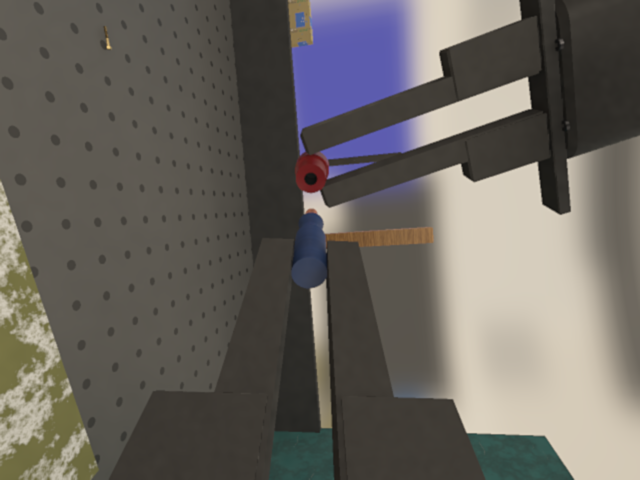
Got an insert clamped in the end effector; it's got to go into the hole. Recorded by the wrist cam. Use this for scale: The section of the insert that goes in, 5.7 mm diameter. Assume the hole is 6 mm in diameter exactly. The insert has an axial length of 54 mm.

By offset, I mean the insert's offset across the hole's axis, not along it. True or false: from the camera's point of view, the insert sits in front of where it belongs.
False

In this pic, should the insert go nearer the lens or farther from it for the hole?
Nearer

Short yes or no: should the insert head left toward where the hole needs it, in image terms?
Yes
